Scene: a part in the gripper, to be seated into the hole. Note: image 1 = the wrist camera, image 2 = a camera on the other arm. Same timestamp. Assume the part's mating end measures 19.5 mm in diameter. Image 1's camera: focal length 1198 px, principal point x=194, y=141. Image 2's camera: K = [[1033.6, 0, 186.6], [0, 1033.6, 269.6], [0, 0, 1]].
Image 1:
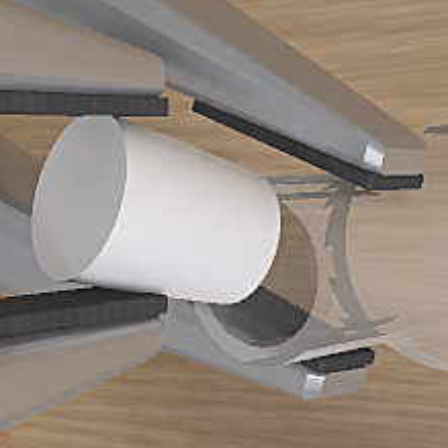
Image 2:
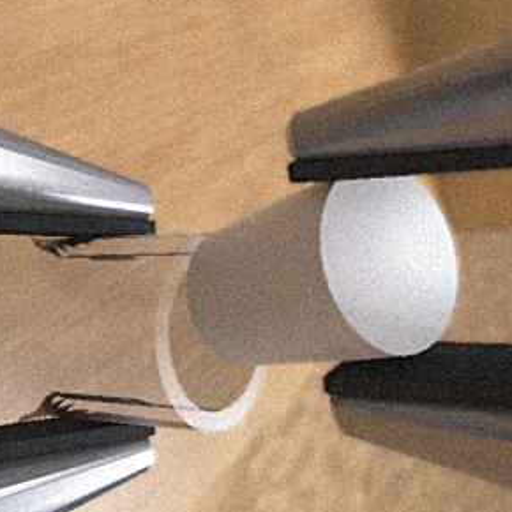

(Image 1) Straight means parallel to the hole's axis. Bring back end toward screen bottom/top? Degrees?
Toward screen bottom, 16°
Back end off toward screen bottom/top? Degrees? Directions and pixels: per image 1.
Toward screen top, 16°
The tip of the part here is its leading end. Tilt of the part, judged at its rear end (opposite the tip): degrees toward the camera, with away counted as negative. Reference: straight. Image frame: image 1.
-10°
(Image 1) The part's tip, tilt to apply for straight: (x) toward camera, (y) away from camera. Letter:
y
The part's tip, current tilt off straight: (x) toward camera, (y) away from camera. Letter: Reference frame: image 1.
x
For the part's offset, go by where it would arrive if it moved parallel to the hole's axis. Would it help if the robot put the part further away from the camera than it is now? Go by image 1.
Yes
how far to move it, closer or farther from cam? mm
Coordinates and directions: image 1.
farther, 0.9 mm
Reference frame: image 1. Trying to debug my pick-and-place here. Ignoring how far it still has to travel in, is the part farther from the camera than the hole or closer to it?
Closer
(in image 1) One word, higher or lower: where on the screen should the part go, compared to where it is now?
lower
